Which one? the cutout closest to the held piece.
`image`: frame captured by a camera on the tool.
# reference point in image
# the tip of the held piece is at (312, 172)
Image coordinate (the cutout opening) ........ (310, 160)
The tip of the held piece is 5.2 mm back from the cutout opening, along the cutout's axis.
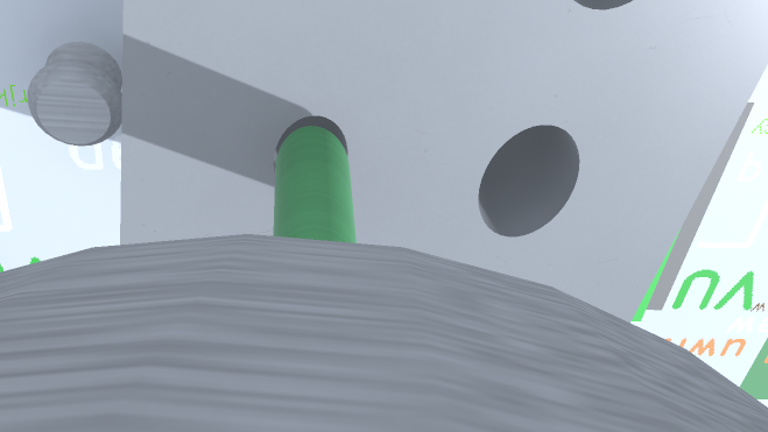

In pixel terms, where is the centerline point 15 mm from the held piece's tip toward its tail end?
(314, 220)

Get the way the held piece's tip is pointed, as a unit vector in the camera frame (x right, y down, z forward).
[-0.06, -0.63, 0.77]

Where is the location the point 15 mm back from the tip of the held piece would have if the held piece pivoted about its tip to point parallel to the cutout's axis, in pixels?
(317, 224)

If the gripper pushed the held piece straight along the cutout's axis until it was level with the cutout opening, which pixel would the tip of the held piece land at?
(311, 156)

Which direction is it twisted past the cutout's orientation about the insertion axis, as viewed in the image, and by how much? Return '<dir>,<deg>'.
counterclockwise,11

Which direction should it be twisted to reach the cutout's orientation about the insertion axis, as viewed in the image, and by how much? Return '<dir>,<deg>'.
clockwise,11

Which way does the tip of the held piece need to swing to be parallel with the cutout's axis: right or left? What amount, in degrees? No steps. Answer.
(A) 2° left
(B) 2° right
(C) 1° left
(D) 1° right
A

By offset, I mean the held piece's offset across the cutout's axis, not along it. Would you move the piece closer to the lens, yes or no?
No

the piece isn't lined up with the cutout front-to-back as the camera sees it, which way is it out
forward, toward the camera

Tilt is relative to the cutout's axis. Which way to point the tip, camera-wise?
Toward the camera.

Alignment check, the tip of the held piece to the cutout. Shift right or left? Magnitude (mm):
left, 0.1 mm

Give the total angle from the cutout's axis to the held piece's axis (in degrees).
4°
